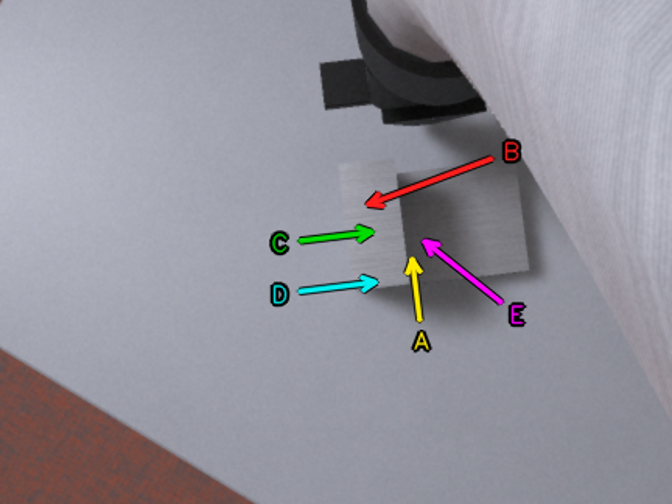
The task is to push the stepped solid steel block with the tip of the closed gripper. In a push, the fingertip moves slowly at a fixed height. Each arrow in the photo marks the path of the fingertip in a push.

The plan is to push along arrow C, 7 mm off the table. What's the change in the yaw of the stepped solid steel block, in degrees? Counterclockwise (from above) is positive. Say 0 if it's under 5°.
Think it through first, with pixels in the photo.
The push goes from (300, 240) to (371, 232).
In the photo, it goes mostly right.
The center of mass is at (406, 227).
The push's line passes through the center of mass.
Pushing right, through the center of mass, slides it with almost no turn.
Answer: 0
